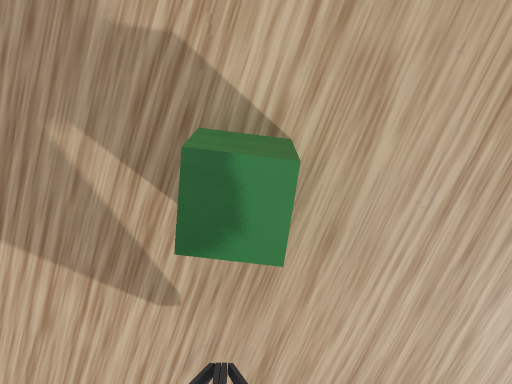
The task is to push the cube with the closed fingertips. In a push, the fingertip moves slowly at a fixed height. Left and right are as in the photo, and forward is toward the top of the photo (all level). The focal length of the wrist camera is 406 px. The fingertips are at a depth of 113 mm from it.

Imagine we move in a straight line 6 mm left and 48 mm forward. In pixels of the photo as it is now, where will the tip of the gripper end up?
(192, 204)

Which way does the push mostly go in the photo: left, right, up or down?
up

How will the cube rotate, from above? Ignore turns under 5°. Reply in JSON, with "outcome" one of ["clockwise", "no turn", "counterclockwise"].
{"outcome": "clockwise"}
